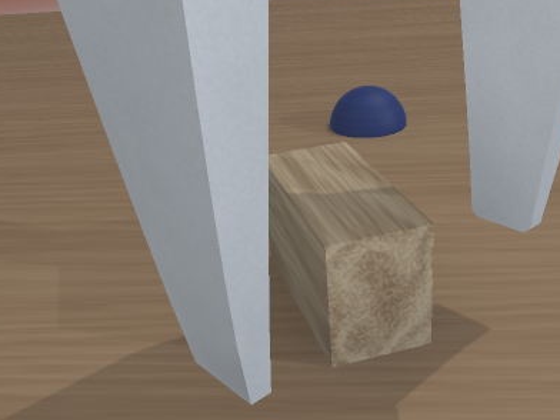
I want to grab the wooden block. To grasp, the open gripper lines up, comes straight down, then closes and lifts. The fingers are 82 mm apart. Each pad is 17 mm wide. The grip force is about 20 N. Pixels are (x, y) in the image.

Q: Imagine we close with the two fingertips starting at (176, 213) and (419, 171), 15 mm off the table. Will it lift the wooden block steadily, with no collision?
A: No
